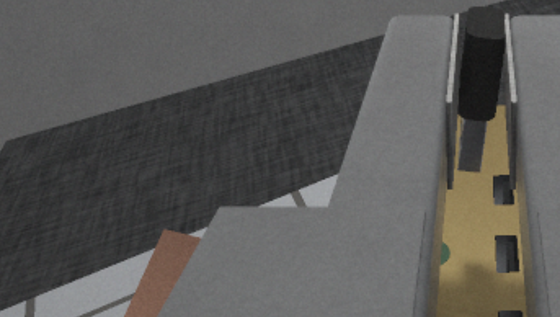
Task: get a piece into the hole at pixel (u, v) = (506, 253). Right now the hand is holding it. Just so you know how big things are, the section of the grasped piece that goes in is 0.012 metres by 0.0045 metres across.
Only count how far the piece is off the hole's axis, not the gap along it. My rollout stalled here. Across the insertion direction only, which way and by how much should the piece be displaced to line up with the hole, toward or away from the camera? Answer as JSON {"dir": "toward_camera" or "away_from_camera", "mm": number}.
{"dir": "away_from_camera", "mm": 3.1}
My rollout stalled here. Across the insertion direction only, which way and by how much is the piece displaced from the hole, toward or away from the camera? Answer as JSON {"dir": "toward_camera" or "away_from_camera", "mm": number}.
{"dir": "toward_camera", "mm": 3.1}
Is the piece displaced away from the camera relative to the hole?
No
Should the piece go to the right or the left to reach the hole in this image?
The right
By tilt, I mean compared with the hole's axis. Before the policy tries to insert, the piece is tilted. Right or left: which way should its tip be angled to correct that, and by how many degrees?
Right, 7 degrees
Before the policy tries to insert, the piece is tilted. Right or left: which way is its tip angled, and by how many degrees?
Left, 7 degrees
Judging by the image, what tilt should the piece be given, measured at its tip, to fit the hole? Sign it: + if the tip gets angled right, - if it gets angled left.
7°
